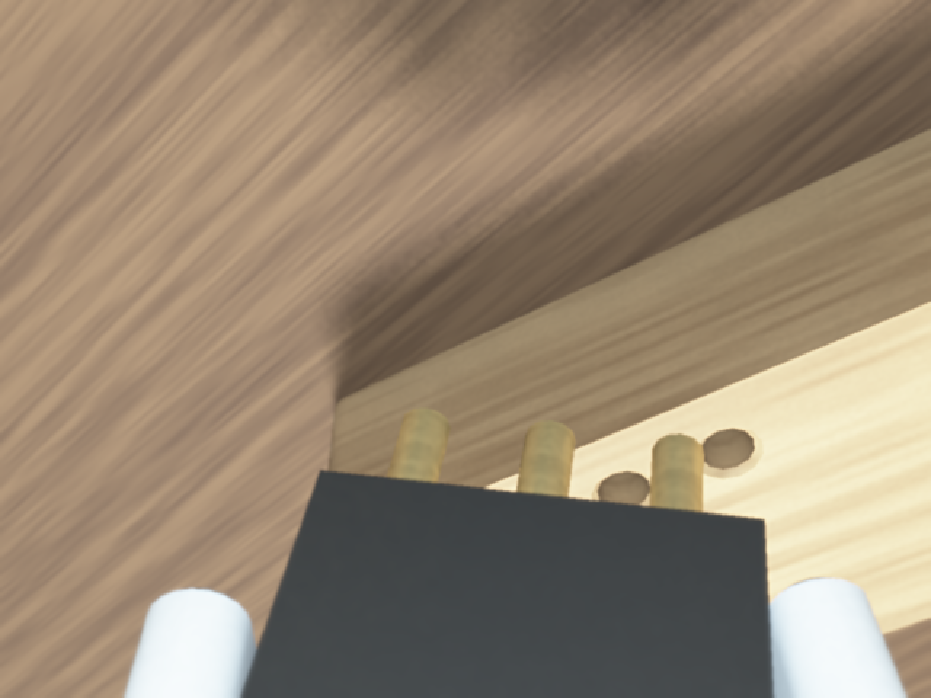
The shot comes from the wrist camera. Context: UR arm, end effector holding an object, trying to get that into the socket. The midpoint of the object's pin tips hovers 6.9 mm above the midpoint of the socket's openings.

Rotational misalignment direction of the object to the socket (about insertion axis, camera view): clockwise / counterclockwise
clockwise

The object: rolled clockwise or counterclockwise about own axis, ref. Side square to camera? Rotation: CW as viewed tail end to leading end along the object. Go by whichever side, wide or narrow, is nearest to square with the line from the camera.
Counterclockwise

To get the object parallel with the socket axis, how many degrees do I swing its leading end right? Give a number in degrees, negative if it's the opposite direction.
-12

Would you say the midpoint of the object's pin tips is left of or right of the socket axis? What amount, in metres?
0.0064 m left

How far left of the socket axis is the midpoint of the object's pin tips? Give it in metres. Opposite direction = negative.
0.0064

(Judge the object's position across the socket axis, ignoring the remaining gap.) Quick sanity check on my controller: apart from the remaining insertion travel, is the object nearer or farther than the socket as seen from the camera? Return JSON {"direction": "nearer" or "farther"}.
{"direction": "nearer"}

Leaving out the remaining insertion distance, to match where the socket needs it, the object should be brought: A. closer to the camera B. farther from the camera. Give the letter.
B

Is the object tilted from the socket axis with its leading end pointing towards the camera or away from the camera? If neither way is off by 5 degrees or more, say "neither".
neither

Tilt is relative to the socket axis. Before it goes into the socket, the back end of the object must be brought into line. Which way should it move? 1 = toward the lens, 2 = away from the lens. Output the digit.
1
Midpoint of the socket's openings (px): (624, 495)
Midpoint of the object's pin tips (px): (550, 438)
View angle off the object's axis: 46 degrees
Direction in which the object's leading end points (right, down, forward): [0.16, -0.66, 0.73]
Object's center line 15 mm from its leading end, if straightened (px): (566, 556)
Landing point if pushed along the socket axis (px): (544, 392)
